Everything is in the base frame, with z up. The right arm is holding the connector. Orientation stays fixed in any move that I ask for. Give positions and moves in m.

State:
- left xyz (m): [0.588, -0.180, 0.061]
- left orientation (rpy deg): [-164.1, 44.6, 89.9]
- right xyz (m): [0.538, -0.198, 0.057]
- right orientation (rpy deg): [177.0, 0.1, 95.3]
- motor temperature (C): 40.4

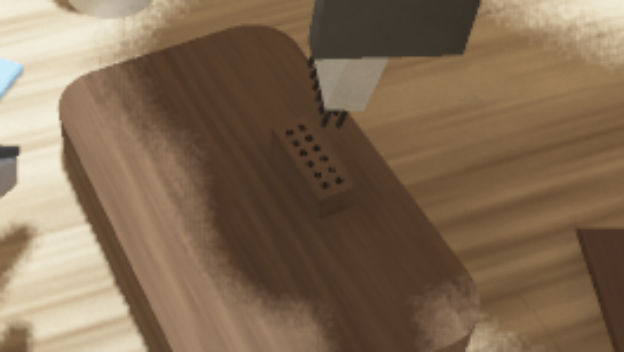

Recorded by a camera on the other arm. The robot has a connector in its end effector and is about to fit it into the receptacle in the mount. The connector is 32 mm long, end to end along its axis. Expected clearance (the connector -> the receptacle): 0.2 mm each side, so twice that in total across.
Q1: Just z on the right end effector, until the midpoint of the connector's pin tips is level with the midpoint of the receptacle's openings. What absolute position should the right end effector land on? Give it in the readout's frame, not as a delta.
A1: [0.538, -0.198, 0.043]
